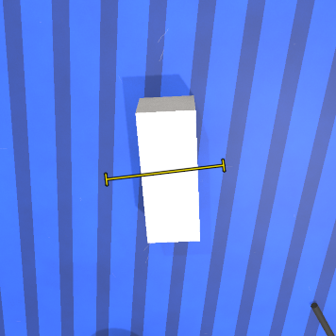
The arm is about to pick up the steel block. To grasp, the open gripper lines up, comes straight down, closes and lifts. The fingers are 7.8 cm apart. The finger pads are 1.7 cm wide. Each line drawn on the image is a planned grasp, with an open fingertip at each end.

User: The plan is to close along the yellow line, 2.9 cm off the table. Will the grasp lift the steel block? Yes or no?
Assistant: Yes
